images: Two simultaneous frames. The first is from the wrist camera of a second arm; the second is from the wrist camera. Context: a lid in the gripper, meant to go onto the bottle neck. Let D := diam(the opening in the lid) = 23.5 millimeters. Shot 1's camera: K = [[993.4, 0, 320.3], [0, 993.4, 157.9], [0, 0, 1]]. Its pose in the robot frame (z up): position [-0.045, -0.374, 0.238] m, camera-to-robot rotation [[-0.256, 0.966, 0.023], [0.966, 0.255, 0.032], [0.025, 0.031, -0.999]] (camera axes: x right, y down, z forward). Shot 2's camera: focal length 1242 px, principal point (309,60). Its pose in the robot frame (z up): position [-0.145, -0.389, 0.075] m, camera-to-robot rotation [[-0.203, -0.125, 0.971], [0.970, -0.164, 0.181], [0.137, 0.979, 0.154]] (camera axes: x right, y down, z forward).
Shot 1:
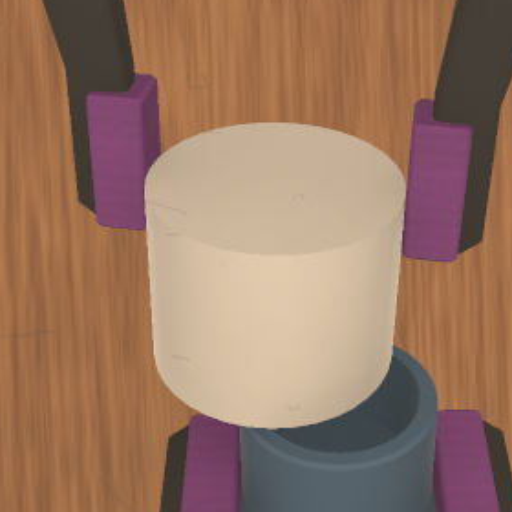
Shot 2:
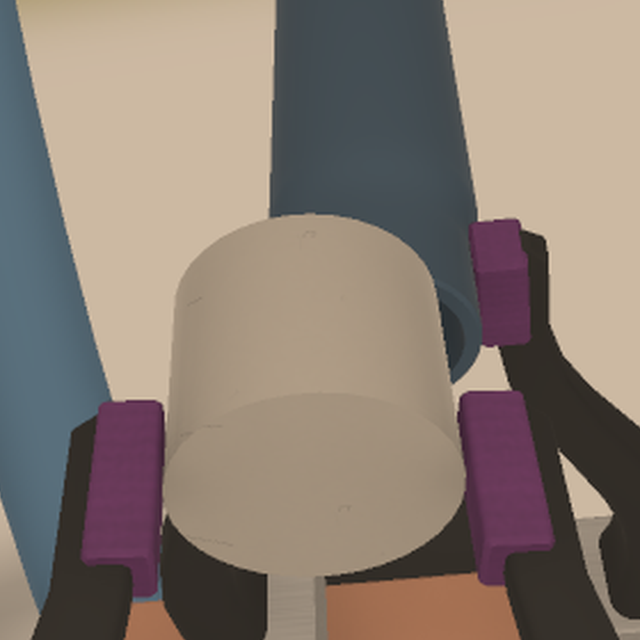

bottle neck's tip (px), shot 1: (337,392)
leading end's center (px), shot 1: (273,345)
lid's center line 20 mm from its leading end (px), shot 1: (275,201)
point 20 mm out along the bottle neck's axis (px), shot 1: (339,243)
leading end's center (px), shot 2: (305,308)
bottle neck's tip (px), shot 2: (381,344)
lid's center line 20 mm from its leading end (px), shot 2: (313,467)
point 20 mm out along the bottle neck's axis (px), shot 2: (391,502)
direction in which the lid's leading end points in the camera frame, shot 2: [-0.04, -0.59, 0.81]
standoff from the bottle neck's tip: 0.6 mm
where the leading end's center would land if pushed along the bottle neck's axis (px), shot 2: (305,304)
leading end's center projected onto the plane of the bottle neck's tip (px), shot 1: (273,349)
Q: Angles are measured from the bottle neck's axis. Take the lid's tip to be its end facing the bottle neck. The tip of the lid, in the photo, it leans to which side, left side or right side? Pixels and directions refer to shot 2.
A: left
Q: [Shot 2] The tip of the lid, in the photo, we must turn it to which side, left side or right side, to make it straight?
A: right
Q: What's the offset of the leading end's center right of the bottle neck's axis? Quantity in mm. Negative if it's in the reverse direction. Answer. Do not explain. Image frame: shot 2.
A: -8.1
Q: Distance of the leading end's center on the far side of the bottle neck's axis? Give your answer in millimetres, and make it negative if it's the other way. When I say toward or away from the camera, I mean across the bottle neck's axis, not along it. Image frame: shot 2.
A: -6.8
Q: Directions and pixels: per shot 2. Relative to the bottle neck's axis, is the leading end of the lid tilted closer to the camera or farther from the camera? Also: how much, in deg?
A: 0°
